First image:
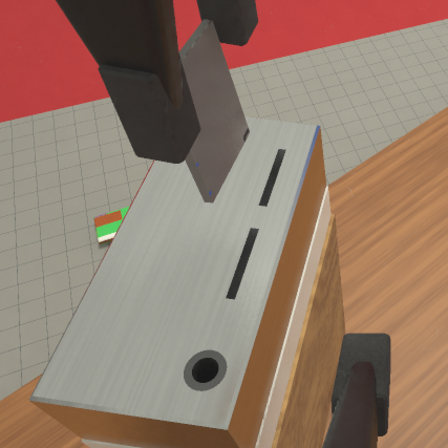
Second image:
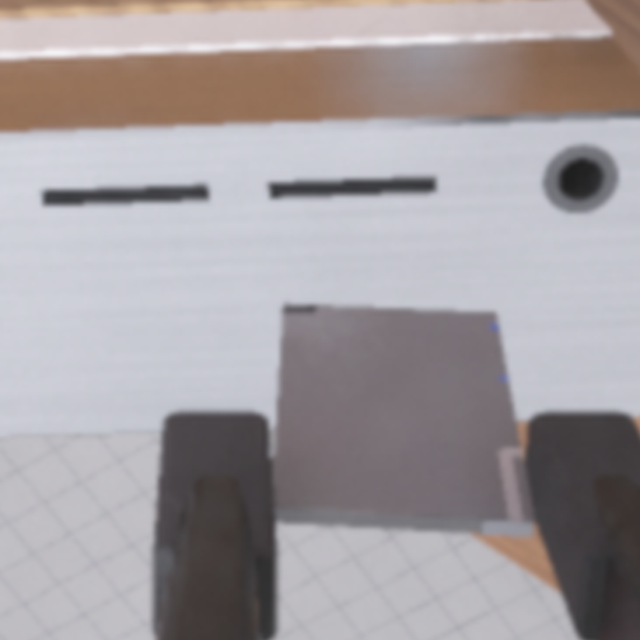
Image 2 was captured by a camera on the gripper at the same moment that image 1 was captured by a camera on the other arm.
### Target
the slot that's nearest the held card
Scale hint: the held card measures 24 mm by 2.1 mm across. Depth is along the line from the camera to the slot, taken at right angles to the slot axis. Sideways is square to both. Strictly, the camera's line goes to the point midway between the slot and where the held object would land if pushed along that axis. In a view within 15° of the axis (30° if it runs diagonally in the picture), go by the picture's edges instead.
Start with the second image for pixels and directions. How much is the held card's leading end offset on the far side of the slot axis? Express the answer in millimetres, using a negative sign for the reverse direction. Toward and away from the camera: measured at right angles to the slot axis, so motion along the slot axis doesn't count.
-4.5

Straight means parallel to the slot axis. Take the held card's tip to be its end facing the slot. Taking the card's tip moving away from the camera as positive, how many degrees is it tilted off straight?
-5.6°

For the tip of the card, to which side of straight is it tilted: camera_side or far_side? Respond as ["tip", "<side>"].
["tip", "camera_side"]

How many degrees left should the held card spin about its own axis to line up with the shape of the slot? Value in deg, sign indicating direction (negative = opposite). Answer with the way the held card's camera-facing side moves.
2.2

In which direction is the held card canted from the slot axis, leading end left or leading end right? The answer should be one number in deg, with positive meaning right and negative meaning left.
6.0

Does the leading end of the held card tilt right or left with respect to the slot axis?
Right

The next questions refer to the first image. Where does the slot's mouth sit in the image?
(243, 262)

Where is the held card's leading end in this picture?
(228, 166)

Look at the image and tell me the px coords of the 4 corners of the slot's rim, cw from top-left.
(250, 227), (259, 228), (234, 299), (225, 298)

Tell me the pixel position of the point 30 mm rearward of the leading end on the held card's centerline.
(187, 59)

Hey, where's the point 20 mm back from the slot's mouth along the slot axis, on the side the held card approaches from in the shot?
(230, 224)

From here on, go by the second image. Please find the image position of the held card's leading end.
(388, 314)

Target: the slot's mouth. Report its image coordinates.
(352, 187)

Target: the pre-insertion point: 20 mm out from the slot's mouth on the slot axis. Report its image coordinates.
(366, 249)

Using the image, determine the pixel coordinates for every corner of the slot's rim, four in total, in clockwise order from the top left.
(268, 181), (436, 175), (436, 193), (268, 198)

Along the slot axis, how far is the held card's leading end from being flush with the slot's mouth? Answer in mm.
45.3 mm

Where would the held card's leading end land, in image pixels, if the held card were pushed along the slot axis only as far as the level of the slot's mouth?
(351, 158)

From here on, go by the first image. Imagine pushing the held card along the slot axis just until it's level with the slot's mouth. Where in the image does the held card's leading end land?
(258, 263)
